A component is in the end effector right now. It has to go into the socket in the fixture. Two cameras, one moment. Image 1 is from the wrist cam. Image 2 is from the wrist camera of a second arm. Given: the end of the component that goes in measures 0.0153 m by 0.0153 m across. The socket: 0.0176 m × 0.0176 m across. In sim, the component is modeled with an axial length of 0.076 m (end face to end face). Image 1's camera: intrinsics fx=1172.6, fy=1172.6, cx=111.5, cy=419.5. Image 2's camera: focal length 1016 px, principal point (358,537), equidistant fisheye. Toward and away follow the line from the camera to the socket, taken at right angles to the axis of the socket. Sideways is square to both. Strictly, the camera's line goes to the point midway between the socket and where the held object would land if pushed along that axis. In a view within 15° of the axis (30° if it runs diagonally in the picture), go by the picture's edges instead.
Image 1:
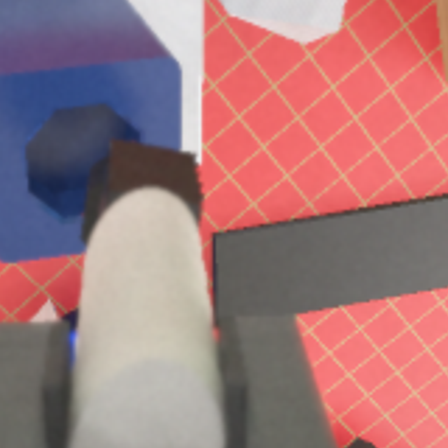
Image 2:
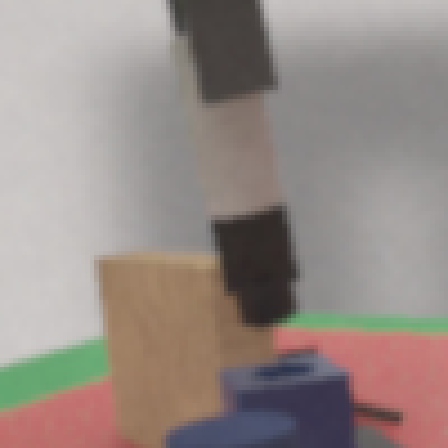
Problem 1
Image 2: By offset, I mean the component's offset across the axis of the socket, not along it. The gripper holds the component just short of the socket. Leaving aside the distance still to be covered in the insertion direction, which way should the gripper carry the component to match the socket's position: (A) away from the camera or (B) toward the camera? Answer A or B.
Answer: B
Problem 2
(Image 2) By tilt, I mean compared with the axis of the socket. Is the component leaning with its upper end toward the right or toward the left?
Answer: Its upper end is leaning toward the left.
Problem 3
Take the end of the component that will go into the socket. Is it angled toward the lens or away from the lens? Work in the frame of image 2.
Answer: Away from the lens
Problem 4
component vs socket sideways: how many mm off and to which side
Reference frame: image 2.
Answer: 1.6 mm, left
